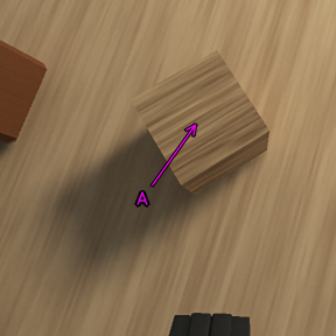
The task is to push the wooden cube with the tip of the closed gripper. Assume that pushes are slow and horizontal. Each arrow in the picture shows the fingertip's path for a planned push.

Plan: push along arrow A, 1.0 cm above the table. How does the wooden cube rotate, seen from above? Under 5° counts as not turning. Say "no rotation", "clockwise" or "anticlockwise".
clockwise
